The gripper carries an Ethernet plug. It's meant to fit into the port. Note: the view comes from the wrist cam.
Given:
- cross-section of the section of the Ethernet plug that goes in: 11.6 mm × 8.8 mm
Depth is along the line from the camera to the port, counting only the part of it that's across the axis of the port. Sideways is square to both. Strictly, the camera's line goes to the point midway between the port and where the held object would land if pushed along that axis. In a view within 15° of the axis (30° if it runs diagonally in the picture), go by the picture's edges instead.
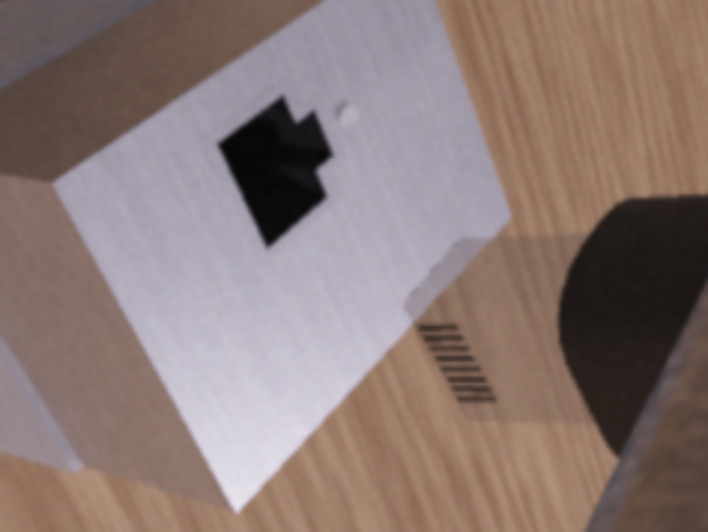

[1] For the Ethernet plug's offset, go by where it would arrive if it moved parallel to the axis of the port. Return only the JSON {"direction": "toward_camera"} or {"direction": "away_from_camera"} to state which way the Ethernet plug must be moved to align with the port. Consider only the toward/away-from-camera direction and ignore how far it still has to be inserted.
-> {"direction": "away_from_camera"}
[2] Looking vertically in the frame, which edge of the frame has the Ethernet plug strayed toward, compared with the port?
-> The bottom edge
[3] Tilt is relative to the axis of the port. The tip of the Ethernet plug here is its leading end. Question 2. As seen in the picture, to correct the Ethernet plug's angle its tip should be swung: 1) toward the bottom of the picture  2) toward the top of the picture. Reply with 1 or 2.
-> 2
